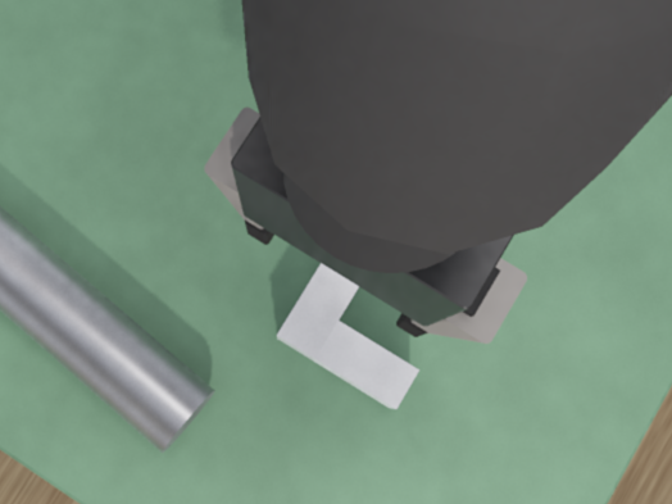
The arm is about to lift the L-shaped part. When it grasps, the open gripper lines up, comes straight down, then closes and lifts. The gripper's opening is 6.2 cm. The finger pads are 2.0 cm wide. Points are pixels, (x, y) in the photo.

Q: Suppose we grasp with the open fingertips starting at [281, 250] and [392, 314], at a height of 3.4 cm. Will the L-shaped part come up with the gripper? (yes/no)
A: no
